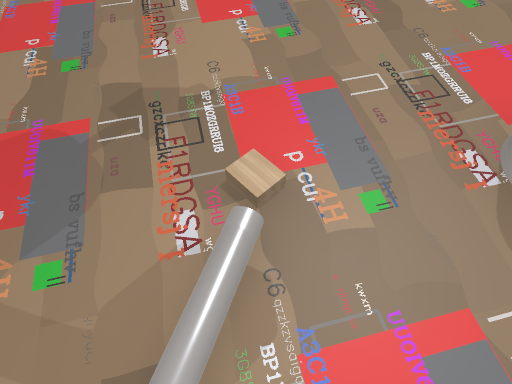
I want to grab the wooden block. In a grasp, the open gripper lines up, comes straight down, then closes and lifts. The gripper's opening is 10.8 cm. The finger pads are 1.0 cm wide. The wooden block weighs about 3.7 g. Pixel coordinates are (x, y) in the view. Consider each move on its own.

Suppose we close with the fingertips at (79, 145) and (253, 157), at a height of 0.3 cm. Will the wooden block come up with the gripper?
No

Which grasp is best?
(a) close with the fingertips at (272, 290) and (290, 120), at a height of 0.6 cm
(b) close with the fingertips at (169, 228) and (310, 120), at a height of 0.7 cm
(b)

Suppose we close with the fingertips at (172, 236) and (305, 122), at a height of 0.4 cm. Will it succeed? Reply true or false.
true

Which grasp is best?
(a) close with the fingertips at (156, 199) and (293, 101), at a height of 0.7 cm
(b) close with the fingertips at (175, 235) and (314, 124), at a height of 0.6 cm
(b)

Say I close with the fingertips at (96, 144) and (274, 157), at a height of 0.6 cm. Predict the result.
A finger catches its edge, and pushes it aside.

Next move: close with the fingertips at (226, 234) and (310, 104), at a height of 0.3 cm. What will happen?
A finger hits the steel rod on the way in.
